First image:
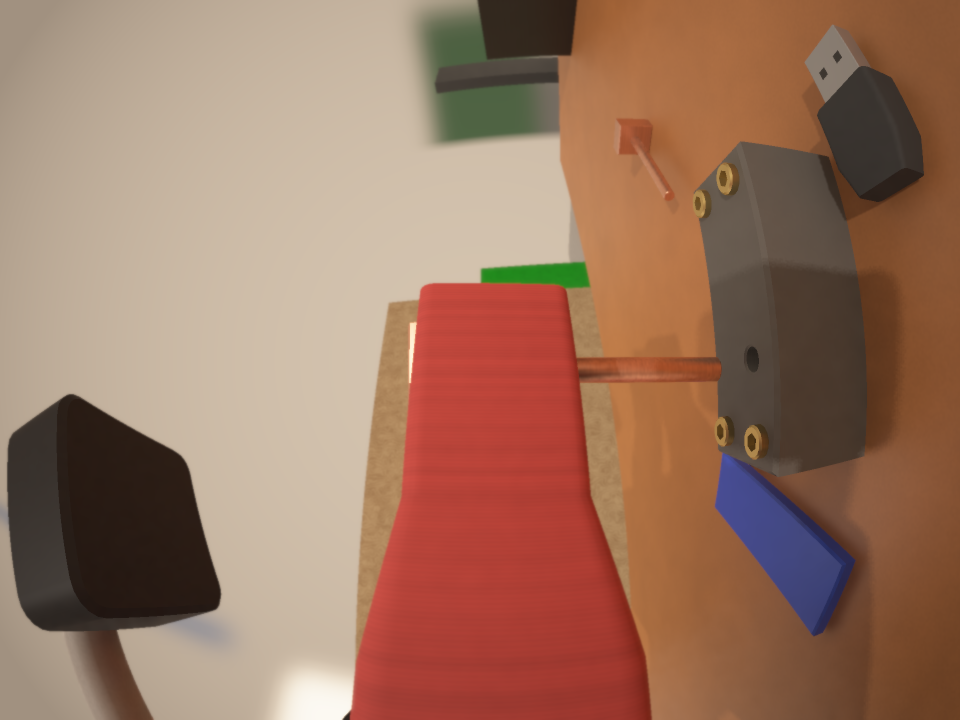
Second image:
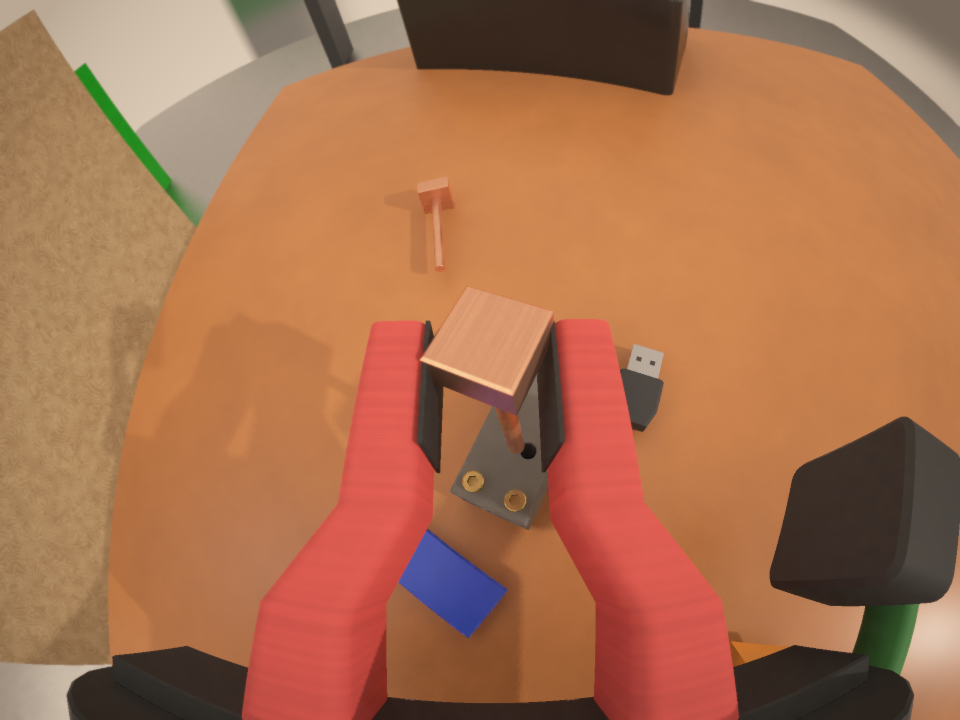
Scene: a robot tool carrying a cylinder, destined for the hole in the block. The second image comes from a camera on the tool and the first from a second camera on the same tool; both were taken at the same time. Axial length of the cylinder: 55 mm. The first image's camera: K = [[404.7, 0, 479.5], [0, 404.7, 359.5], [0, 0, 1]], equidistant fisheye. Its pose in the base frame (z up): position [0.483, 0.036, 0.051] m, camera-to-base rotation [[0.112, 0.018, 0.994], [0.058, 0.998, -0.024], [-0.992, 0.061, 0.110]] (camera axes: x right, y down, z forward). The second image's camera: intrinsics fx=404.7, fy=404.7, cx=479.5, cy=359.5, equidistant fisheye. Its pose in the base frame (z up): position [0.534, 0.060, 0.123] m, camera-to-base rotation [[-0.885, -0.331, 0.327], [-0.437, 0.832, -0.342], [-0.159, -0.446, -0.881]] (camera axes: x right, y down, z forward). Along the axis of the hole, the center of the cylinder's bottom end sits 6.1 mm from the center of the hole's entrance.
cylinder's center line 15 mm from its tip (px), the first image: x=642, y=369
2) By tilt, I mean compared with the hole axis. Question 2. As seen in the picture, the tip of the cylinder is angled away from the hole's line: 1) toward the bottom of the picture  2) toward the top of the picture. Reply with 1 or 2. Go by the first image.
1
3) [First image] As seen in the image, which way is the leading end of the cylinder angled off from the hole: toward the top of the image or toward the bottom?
bottom
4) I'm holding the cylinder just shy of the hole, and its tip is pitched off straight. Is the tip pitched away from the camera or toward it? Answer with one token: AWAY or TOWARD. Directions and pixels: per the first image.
TOWARD
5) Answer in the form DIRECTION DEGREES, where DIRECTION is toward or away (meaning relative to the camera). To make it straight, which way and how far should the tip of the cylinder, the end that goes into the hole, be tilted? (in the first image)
away 1.6
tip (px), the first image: x=717, y=369
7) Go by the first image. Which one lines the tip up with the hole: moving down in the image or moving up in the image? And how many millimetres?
1.3 mm up
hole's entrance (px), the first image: x=751, y=359
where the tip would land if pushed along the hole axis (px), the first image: x=744, y=367
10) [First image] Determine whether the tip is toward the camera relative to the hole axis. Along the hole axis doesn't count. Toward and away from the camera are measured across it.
no
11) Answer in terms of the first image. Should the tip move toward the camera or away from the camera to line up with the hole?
toward
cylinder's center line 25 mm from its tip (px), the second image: x=507, y=410
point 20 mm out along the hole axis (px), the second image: x=524, y=431
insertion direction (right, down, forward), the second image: [0.16, 0.45, 0.88]
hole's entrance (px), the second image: x=528, y=451
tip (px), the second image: x=516, y=446
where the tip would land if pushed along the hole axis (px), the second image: x=517, y=451
